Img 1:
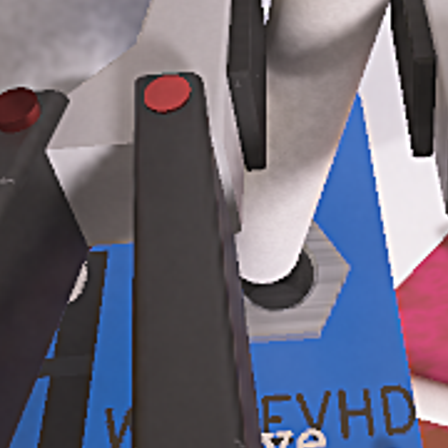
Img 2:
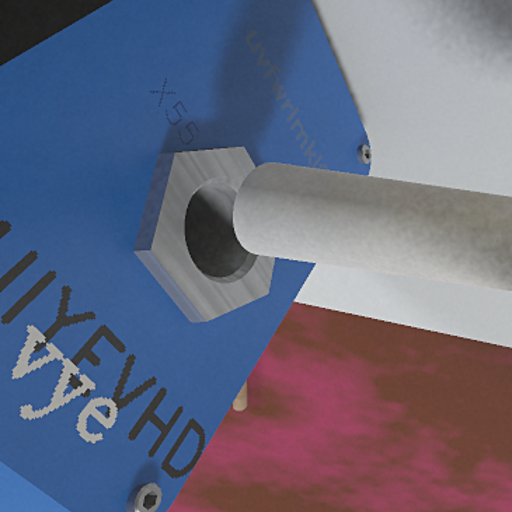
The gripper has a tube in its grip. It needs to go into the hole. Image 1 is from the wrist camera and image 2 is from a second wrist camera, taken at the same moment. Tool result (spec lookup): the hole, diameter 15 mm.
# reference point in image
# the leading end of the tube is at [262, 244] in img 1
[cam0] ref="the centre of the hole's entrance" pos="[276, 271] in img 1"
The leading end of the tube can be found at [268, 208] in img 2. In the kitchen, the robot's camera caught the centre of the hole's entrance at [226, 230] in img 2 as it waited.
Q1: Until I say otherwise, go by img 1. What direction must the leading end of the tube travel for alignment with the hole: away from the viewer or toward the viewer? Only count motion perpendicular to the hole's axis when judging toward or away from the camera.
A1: Toward

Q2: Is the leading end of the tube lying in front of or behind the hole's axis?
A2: Behind

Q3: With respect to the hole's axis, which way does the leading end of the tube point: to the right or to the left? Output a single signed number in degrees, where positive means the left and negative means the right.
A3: 7

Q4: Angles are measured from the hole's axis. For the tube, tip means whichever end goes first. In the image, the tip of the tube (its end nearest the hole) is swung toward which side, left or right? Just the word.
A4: left

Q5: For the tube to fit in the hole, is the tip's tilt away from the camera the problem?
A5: Yes

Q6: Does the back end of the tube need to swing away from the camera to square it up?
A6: Yes
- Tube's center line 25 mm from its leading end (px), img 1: [279, 182]
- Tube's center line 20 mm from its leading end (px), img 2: [394, 226]
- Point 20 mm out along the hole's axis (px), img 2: [355, 225]
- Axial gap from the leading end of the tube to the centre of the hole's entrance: 7.1 mm
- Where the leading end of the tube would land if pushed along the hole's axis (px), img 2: [222, 210]
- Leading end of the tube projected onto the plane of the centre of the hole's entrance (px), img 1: [262, 264]

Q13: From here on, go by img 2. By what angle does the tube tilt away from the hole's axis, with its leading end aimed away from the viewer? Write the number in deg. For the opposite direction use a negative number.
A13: 3

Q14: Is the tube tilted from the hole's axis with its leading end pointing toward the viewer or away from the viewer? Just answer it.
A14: Away
